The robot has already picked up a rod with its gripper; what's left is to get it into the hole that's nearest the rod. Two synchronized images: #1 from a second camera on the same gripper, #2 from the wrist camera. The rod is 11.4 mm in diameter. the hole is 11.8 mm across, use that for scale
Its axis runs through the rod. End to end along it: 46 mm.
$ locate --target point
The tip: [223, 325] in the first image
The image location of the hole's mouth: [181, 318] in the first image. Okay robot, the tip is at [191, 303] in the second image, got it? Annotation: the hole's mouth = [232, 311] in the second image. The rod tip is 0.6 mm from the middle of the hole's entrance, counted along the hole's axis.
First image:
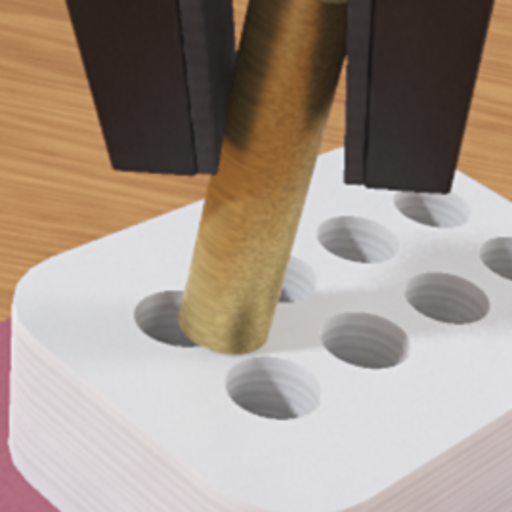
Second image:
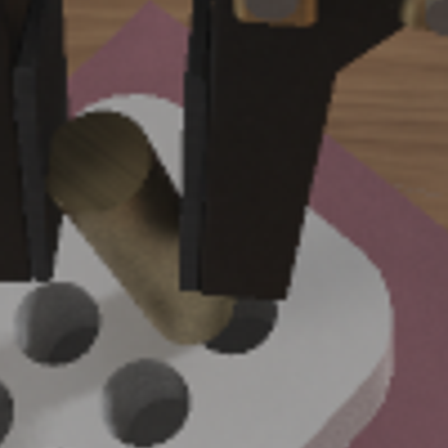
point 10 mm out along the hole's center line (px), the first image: [189, 250]
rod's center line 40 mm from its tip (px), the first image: [298, 27]
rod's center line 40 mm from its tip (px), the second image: [110, 182]
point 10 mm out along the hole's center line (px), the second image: [223, 285]
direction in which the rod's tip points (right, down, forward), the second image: [0.23, 0.17, 0.96]
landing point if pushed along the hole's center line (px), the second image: [191, 304]
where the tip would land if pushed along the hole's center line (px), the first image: [223, 329]

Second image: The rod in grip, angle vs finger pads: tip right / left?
right

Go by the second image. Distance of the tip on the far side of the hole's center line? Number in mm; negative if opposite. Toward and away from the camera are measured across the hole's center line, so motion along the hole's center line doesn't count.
2.7

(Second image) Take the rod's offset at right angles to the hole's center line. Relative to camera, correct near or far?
Near

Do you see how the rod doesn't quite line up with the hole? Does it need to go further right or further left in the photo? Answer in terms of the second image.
It needs to go further right.

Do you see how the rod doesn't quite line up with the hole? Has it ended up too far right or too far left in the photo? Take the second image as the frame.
It's ended up too far left.

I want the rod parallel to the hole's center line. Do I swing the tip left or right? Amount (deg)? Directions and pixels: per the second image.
left, 4.3°

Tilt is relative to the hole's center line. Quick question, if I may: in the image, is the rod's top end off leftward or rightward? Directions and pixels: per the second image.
It is off 4.3° leftward.

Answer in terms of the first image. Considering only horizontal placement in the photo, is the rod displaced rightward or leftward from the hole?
It's displaced rightward.

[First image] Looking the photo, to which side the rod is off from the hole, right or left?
Right

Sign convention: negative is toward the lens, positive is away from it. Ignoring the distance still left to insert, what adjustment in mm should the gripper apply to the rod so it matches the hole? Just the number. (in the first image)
1.0

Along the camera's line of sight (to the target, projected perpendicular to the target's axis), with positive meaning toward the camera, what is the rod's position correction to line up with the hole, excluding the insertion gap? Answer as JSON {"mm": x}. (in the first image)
{"mm": -1.0}
